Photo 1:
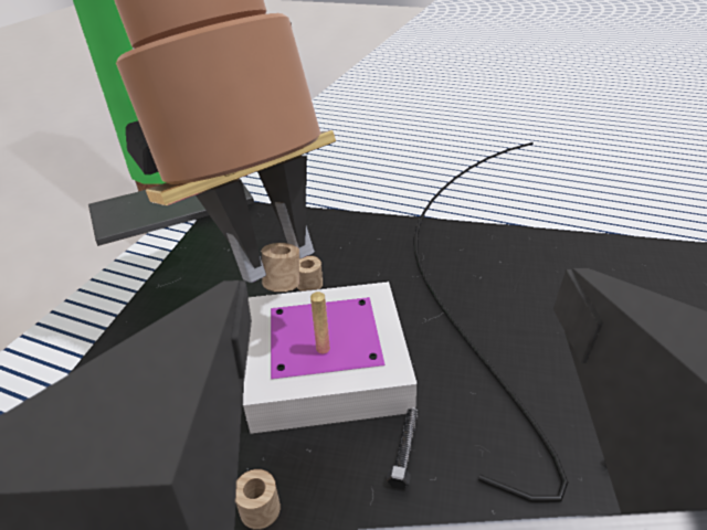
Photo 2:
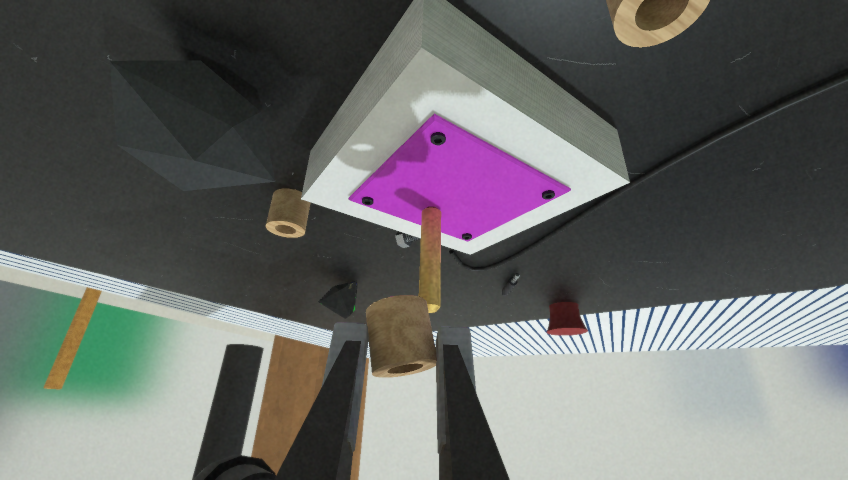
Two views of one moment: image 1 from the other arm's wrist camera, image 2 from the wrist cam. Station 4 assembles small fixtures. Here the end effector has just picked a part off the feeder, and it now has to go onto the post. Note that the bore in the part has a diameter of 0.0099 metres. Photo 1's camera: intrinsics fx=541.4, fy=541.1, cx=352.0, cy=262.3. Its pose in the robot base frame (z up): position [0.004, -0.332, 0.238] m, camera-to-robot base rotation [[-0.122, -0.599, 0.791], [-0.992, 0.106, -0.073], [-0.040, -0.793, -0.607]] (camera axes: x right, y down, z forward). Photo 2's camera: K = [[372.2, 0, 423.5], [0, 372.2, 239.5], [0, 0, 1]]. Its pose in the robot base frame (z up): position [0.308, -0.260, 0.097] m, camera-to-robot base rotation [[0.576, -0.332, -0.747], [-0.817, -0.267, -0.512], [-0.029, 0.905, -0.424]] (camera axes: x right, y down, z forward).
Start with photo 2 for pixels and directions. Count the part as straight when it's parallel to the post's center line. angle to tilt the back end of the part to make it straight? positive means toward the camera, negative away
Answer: -6°

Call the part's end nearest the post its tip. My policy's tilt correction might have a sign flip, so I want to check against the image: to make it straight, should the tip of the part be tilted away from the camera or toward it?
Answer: The tip should be tilted toward the camera.

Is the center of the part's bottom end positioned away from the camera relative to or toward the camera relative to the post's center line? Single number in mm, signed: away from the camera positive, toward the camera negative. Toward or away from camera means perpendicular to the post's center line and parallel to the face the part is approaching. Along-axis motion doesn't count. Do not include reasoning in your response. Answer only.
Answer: -16.0

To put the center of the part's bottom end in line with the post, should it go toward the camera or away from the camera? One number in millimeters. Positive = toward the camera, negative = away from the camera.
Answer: -16.0

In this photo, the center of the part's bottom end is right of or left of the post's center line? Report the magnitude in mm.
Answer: Left, 10.4 mm

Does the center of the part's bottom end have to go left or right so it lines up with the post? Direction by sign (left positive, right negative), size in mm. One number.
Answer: -10.4
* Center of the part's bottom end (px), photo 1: (280, 283)
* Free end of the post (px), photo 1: (317, 294)
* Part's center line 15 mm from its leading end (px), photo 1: (280, 255)
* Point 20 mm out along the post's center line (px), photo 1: (314, 261)
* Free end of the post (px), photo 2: (429, 311)
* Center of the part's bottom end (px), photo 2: (396, 307)
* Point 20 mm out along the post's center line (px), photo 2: (427, 373)
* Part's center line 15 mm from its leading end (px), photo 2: (403, 358)
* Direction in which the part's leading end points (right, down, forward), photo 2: [-0.17, -0.85, 0.50]
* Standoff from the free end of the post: 3.2 mm
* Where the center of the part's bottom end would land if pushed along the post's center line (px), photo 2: (397, 296)
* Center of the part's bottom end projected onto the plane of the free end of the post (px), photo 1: (281, 288)
